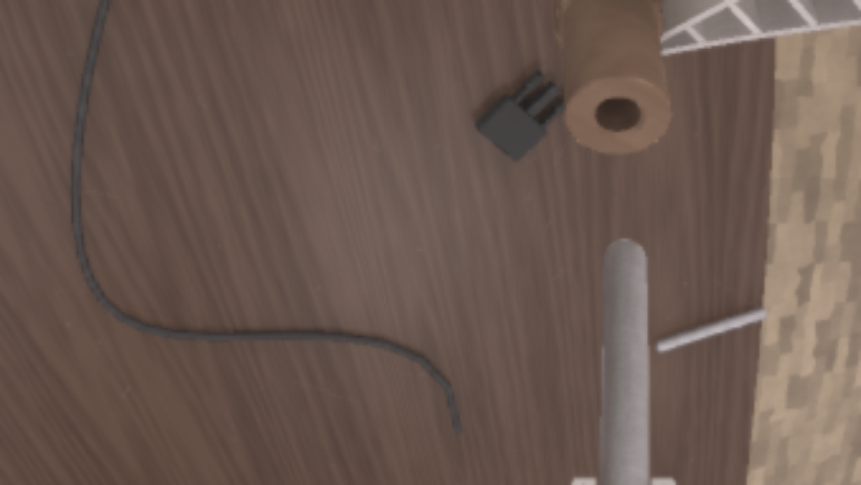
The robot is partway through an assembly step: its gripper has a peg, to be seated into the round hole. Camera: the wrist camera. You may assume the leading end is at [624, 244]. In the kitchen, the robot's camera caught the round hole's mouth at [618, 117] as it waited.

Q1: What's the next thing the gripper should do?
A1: Swing the peg's back end 3° right, pivoting on its leading end. Shift the peg 0.7 mm right and 3.7 mm toward the camera. Then push it straight in.
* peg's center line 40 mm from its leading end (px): [624, 457]
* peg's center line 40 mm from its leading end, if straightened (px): [638, 458]
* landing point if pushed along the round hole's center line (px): [615, 132]
